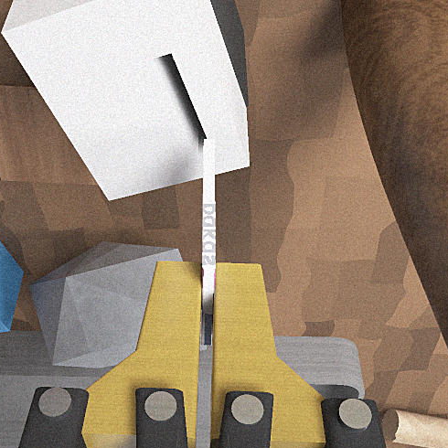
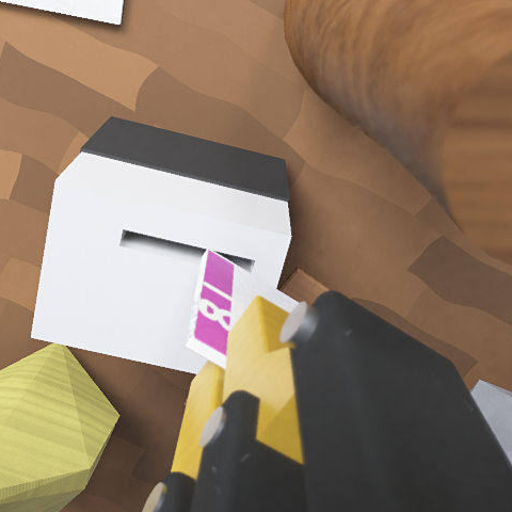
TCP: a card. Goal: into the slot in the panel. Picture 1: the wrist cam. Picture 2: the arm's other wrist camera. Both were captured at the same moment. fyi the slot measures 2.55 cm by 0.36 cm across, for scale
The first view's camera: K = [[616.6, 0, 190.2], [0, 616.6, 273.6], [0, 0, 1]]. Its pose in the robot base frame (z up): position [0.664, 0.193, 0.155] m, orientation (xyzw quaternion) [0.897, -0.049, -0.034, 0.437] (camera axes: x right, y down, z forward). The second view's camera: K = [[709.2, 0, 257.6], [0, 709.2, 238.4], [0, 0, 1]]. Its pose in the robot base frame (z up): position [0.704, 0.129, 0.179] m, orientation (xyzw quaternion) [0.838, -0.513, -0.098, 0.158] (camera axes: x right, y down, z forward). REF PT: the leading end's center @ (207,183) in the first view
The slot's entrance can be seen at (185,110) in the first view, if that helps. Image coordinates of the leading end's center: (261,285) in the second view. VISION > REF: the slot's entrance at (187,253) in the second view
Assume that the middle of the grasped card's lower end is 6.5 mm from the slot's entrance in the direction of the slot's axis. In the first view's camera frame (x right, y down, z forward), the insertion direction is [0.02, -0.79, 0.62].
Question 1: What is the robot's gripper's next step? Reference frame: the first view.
Turn the card 19 degrees counterclockwise, as seen from its tail end. Shift the card 5 mm left and 14 mm closer to the camera. Then slide it straight in.

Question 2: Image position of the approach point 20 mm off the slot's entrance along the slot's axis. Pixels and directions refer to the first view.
(183,180)

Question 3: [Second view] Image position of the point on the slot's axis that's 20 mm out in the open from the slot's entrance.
(175,300)

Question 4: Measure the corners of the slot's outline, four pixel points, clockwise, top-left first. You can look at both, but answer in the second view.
(122,229), (255,260), (250,276), (119,246)

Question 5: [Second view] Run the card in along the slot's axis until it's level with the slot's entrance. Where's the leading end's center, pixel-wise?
(261,271)

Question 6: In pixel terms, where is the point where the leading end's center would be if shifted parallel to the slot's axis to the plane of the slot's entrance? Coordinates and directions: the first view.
(207,162)
